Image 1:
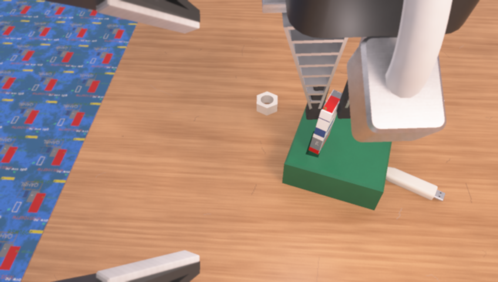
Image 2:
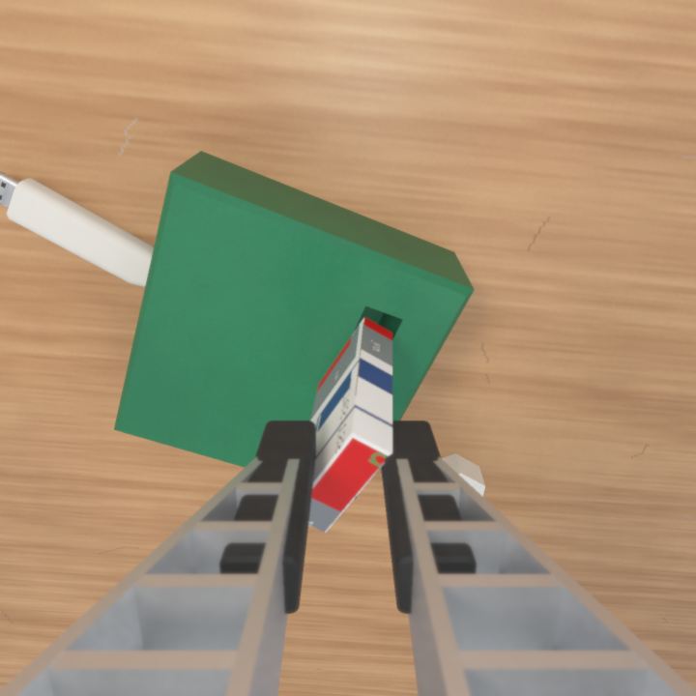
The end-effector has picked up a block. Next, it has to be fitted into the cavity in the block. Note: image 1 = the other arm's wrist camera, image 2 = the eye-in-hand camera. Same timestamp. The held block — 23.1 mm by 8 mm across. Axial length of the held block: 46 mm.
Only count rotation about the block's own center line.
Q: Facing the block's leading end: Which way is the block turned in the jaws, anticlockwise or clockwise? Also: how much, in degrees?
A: 30.6° anticlockwise
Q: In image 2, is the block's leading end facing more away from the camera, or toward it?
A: away
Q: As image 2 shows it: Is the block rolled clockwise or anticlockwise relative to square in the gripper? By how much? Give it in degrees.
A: 30.6° clockwise
